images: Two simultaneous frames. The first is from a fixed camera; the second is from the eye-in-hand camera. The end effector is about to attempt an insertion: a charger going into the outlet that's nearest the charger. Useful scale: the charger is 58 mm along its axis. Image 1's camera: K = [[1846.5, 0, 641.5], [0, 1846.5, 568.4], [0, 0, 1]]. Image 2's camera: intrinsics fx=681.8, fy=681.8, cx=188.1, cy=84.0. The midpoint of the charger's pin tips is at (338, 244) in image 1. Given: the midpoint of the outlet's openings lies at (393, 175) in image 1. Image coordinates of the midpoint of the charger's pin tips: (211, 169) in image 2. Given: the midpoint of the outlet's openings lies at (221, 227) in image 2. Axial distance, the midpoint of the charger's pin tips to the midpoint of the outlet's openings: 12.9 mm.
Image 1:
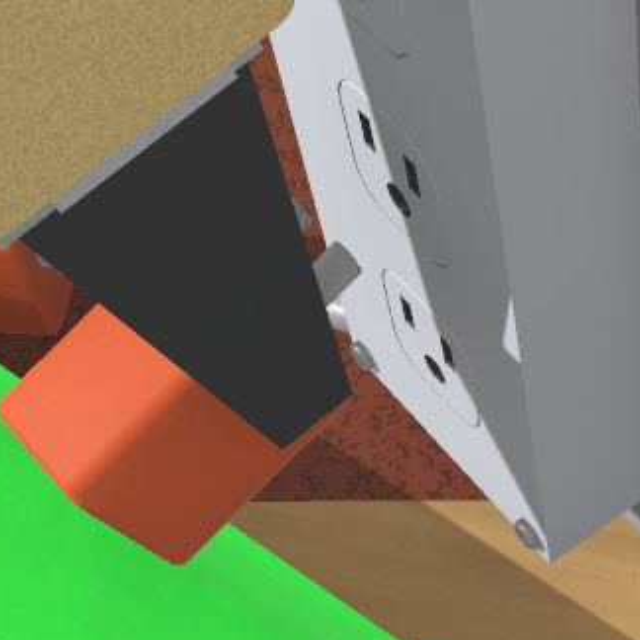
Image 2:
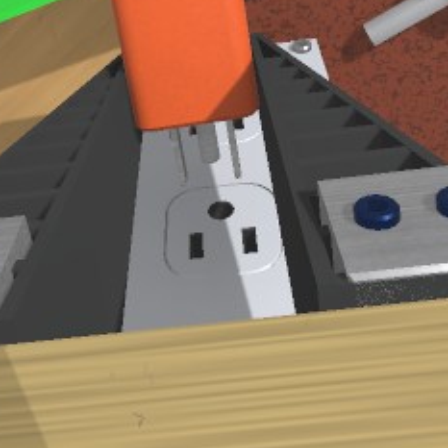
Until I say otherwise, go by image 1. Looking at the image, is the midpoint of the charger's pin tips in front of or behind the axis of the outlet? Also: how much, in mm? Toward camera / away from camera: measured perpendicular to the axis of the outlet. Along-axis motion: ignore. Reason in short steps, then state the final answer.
Image 1: tip at (338, 244), outlet at (393, 175)
Image 2: tip at (211, 169), outlet at (221, 227)
Let g be the gap along the axis, d the offset away from image 1's camera, and s the offset downward in image 1
s ≈ 4.8 mm
In image 1 it looks 13.6 mm out along the axis: 0.95 g + 0.3 d = 13.6
In image 2 it looks -0.3 mm across the axis (right is positive): 0.7 d - 0.72 s = -0.3
Solving: g = 12.9 mm, d = 4.5 mm
Answer: 4.5 mm behind
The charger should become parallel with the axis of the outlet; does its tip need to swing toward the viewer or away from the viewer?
Away
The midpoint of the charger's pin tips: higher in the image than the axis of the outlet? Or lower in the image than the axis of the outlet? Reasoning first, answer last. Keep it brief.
Tip at (338, 244), outlet at (393, 175)
Gap along the axis ≈ 12.9 mm
Pushed straight in, it lands at (402, 205)
Its miss has a component of 29.6 px toward the bottom of the picture
Scale that way ≈ 6.19 px/mm
Offset = 29.6 / 6.19 = 4.8 mm
Answer: Lower
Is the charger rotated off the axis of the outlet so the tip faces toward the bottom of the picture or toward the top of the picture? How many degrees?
13 degrees up
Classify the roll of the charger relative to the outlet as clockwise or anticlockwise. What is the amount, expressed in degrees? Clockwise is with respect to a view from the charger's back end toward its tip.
1 degree anticlockwise
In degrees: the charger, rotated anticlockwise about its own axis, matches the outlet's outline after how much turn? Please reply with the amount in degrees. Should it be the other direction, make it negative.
-1
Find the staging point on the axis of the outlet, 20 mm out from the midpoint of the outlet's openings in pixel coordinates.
(292, 236)
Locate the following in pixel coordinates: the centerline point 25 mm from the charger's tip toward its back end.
(231, 350)
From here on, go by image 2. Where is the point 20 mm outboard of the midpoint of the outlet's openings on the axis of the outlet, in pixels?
(211, 163)
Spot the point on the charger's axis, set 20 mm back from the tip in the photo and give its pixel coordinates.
(197, 90)
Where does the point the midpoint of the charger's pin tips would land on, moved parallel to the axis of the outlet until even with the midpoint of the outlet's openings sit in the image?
(217, 208)
